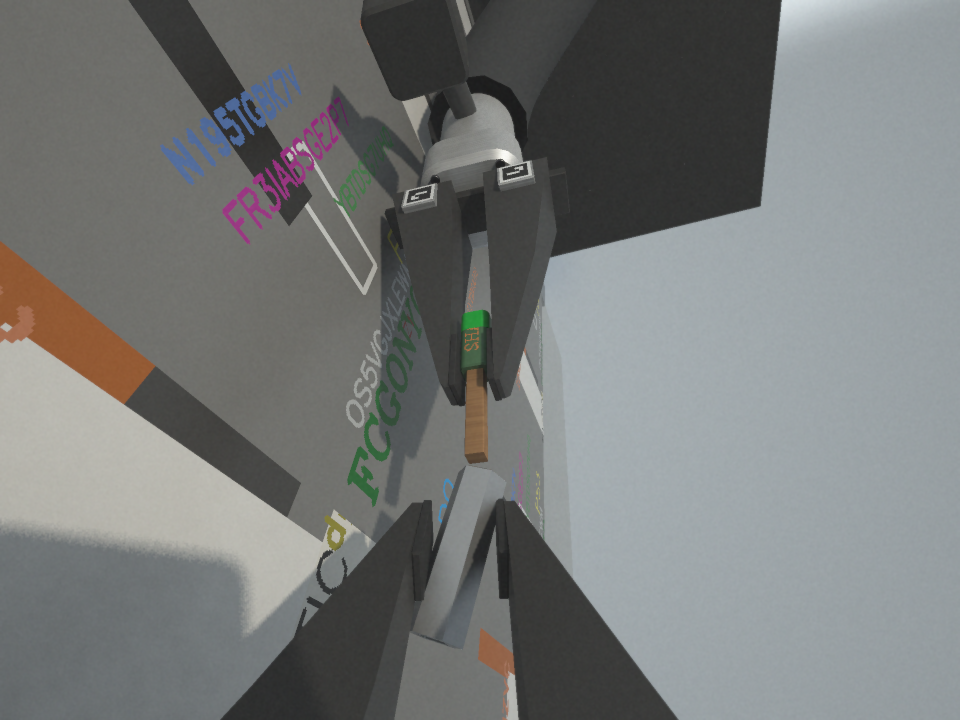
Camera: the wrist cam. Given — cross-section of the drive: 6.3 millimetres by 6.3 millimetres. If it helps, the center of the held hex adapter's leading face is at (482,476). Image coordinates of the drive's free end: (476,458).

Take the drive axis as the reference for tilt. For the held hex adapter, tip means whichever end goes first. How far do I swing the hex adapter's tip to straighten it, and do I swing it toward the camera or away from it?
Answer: 5°, away from the camera

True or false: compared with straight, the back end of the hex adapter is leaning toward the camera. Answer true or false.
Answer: false

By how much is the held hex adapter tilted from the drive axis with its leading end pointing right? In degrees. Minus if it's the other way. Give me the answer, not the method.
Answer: 16

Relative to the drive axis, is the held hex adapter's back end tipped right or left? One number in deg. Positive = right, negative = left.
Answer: -16

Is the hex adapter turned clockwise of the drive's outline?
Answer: Yes.

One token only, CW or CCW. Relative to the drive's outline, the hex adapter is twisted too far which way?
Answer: CW

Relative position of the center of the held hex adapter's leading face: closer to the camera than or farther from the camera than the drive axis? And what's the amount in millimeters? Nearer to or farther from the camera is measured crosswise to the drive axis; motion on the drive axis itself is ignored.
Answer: 1.2 mm farther

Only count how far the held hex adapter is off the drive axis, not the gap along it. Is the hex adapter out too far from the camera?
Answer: Yes
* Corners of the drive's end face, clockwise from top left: (463,454), (483,451), (488,461), (469,464)
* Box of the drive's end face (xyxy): [463, 451, 488, 464]
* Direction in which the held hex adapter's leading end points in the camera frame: [0.27, -0.77, 0.58]

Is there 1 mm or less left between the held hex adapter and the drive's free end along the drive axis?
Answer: No
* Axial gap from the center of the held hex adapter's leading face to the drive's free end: 5.6 mm
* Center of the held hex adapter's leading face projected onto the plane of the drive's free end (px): (482,460)
